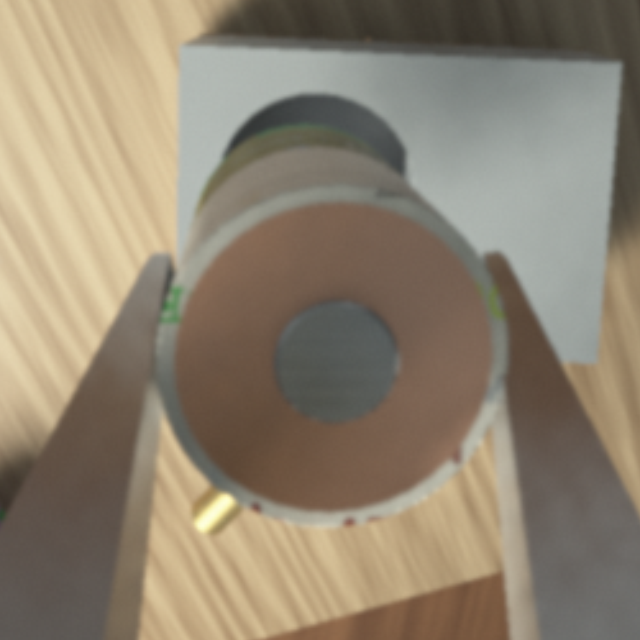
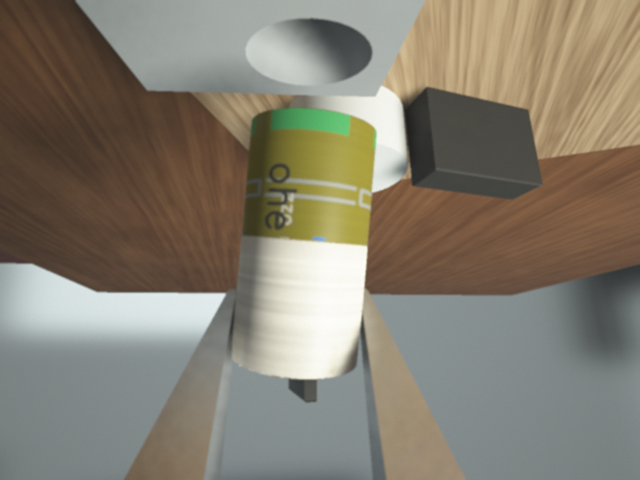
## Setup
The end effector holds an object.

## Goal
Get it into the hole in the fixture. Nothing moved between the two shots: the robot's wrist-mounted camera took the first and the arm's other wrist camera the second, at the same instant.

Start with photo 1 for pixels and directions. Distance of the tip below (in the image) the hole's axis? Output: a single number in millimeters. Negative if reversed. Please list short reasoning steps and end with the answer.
Tip at [303, 232], hole at [315, 191]
Gap along the axis ≈ 20.4 mm
Pushed straight in, it lands at [307, 202]
Its miss has a component of 10.3 px toward the bottom of the picture
Scale that way ≈ 5.7 px/mm
Offset = 10.3 / 5.7 = 1.8 mm
Answer: 1.8
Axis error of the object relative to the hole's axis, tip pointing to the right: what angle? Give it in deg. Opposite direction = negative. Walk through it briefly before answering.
Tip at [303, 232]
50 mm back along its center line: [327, 325]
If it were straight, that would be at [285, 354]
The difference has a component of 42.1 px to the right
At about 9.68 px/mm, that's 42.1 / 9.68 = 4.3 mm
Its back end leans asin(4.3 / 50) = 5° that way, so its tip points to the left
Answer: -5
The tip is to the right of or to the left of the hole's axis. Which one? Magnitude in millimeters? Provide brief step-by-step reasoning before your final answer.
Tip at [303, 232], hole at [315, 191]
Gap along the axis ≈ 20.4 mm
Pushed straight in, it lands at [307, 202]
Its miss has a component of 7.9 px to the left
Scale that way ≈ 5.84 px/mm
Offset = 7.9 / 5.84 = 1.4 mm
Answer: Left, 1.4 mm
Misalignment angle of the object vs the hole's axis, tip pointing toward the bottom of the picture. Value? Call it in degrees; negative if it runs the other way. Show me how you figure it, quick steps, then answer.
Tip at [303, 232]
50 mm back along its center line: [327, 325]
If it were straight, that would be at [285, 354]
The difference has a component of 27.0 px toward the top of the picture
At about 9.22 px/mm, that's 27.0 / 9.22 = 2.9 mm
Its back end leans asin(2.9 / 50) = 3° that way, so its tip points toward the bottom of the picture
Answer: 3
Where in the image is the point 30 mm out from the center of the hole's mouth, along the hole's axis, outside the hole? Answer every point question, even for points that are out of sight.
[310, 236]
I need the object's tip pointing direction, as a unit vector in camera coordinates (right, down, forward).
[-0.12, -0.10, 0.99]
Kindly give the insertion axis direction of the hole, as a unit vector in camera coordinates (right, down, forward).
[-0.03, -0.16, 0.99]
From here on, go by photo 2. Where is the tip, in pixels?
[314, 128]
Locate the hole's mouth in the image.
[309, 57]
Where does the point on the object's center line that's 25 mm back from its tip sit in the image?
[306, 222]
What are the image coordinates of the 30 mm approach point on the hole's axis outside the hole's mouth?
[309, 166]
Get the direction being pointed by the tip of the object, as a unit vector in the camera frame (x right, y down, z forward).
[0.09, -1.00, 0.00]
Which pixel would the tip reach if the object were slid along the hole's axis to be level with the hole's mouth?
[314, 53]
